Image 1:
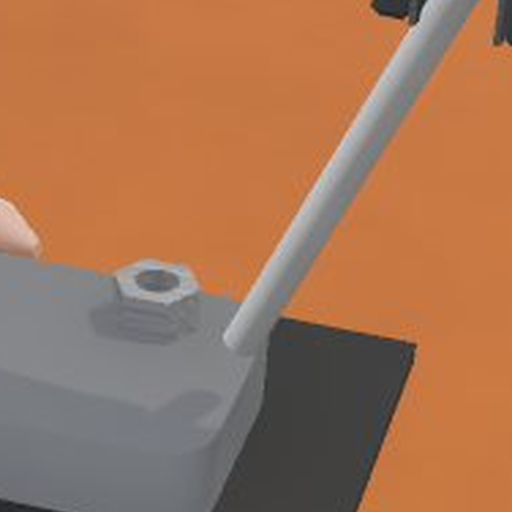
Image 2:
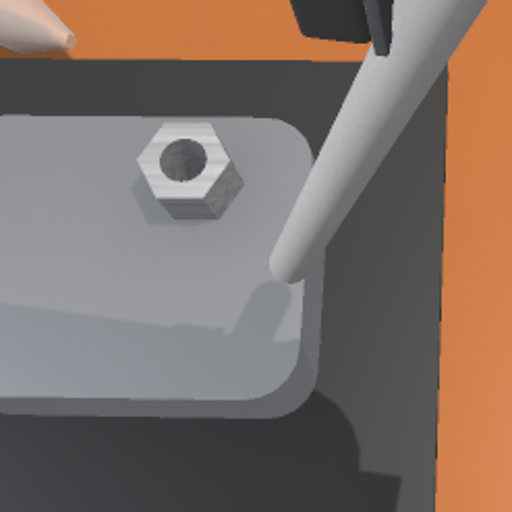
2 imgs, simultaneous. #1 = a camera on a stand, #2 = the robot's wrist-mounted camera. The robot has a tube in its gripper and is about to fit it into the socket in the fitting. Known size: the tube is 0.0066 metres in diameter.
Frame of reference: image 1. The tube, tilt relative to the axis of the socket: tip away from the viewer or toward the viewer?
away

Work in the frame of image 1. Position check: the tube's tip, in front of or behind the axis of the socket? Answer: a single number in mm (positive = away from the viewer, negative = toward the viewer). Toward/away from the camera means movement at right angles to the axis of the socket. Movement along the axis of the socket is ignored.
-25

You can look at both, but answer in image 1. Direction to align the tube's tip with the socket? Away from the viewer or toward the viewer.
away

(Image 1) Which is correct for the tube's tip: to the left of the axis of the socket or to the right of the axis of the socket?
right

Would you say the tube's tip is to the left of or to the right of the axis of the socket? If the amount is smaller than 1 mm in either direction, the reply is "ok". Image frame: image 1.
right

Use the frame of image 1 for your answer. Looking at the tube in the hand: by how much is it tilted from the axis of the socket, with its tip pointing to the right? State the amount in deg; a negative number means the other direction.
-20.9

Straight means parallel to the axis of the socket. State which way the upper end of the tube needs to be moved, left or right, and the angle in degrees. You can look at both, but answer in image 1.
Left, 20.9 degrees
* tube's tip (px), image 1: (240,343)
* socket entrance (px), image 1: (157,280)
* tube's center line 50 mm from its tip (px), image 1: (372,130)
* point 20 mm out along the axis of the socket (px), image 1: (162,183)
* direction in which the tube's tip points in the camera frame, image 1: [-0.43, 0.65, 0.62]
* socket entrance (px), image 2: (183,160)
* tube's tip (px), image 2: (289,264)
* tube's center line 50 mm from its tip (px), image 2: (363,134)
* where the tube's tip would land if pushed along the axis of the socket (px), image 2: (293,271)
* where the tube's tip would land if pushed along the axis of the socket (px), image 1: (239,358)

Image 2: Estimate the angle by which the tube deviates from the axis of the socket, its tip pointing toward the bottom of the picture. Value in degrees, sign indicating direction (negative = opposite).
-3.9

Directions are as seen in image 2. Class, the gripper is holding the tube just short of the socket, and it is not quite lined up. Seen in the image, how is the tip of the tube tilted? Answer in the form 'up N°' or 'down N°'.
up 3.9°
